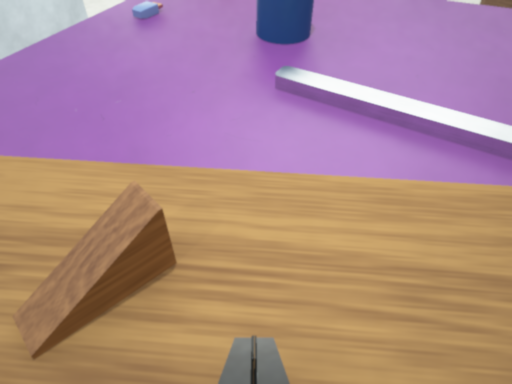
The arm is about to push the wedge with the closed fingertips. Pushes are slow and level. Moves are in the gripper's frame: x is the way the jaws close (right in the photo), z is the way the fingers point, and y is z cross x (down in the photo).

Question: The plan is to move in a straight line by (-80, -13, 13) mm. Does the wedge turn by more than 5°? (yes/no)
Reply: yes
